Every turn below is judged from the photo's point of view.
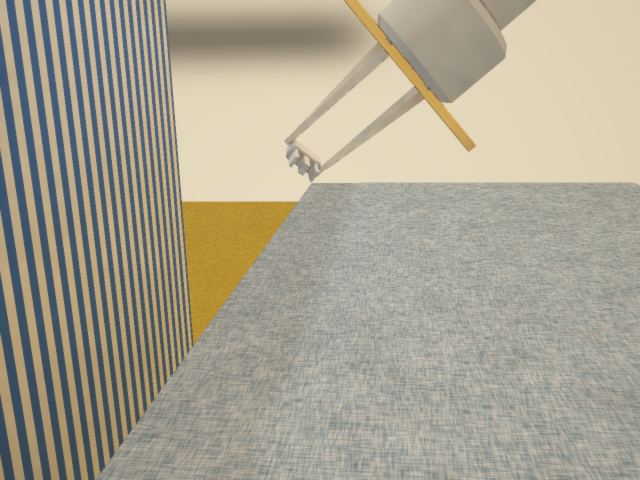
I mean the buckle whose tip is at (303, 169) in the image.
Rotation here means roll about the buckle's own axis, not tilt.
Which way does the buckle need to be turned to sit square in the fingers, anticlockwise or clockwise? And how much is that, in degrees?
12° clockwise
